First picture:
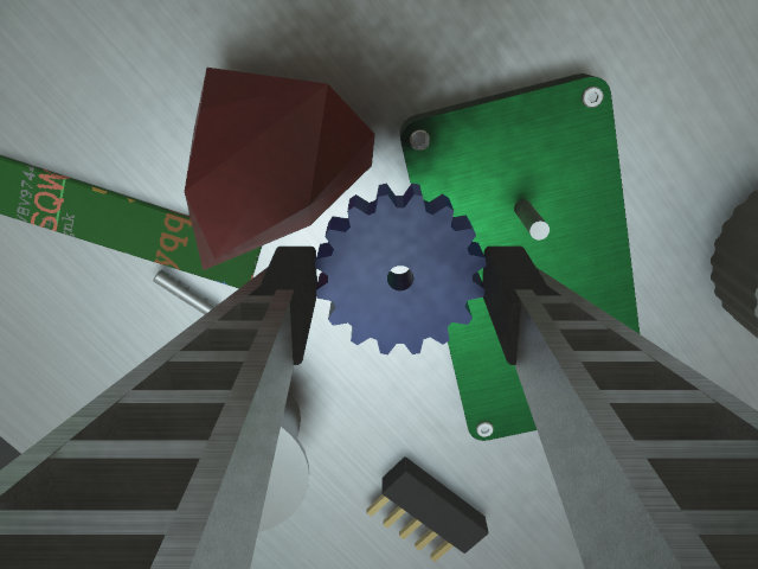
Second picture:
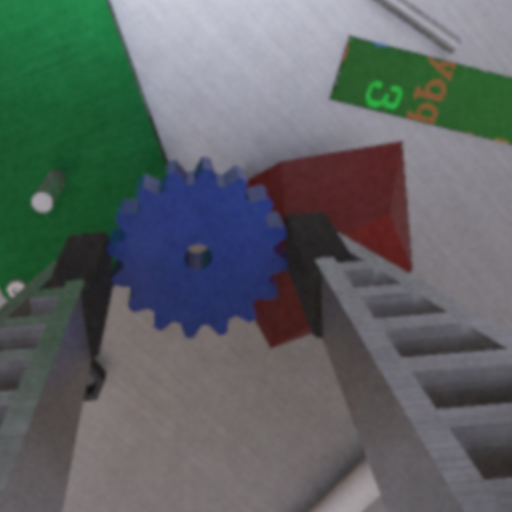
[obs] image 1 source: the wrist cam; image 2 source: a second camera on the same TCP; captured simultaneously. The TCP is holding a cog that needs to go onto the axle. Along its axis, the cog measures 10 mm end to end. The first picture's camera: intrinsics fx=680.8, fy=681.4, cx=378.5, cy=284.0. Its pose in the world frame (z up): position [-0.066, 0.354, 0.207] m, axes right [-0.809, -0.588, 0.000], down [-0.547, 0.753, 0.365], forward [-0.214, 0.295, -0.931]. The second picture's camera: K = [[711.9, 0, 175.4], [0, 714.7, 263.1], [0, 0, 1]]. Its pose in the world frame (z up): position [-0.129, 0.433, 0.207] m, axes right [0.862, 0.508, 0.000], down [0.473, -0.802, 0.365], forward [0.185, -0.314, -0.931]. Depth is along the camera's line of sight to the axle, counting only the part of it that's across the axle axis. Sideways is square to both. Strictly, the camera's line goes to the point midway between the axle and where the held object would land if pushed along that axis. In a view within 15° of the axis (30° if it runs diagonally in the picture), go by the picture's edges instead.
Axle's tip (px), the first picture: [539, 230]
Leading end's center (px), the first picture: [399, 262]
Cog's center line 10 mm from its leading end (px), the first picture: [400, 278]
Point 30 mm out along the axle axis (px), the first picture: [569, 269]
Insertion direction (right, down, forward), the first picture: [0.00, -0.36, 0.93]
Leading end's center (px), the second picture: [196, 240]
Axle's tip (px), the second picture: [42, 202]
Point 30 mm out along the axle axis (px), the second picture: [17, 242]
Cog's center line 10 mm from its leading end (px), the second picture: [198, 257]
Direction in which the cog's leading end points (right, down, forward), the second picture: [0.00, -0.36, 0.93]
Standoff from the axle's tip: 31.9 mm
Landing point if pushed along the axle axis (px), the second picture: [193, 197]
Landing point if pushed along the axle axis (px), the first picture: [395, 221]
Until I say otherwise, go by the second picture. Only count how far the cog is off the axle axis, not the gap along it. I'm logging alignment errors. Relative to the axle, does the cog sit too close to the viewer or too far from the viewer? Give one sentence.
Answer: It sits too close to the viewer.
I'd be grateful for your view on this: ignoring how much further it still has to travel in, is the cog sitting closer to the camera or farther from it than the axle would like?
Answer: closer
